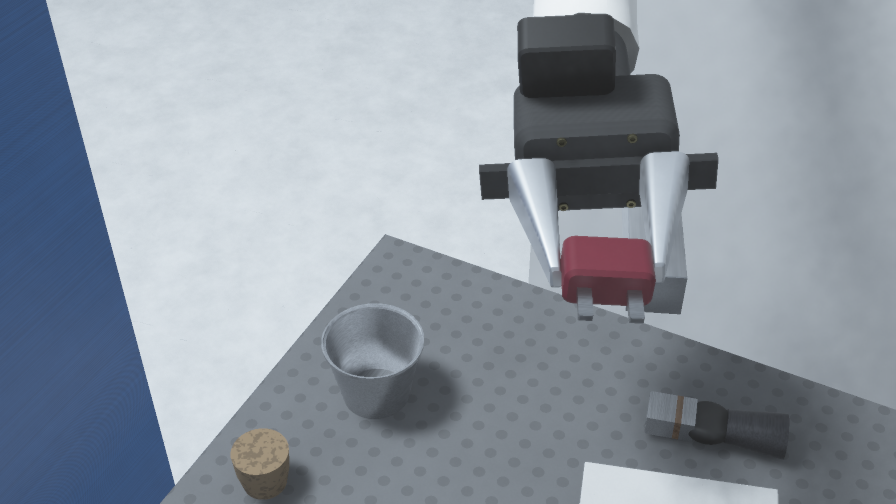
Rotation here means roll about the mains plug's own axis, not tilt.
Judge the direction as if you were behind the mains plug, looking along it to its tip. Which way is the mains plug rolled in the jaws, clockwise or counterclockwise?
counterclockwise
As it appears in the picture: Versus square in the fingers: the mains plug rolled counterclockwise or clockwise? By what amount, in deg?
clockwise, 6.9 degrees
